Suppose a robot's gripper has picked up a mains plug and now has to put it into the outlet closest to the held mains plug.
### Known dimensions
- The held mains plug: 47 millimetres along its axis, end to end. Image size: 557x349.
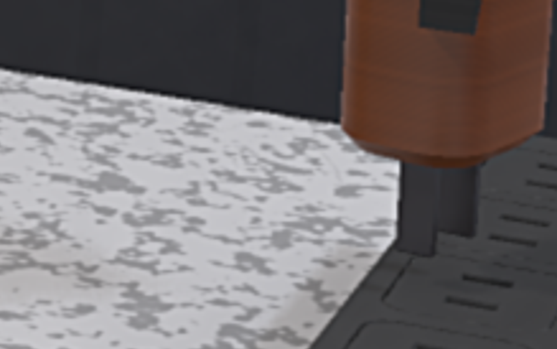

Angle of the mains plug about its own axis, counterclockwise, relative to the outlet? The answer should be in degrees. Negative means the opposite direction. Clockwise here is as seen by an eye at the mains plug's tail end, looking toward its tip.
-19

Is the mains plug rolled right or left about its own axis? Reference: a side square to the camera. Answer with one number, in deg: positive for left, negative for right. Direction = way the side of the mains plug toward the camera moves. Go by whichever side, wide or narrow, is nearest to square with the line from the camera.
29

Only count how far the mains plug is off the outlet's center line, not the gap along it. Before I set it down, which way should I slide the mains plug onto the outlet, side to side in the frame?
Right

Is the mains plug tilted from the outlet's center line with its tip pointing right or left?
right

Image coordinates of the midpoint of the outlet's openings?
(479,291)

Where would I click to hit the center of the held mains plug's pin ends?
(435,244)

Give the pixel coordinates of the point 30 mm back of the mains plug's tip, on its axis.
(448,50)

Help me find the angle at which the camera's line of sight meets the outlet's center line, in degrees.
73°

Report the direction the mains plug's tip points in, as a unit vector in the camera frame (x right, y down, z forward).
[-0.07, 0.93, 0.35]

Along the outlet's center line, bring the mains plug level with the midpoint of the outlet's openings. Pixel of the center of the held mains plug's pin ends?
(431,281)
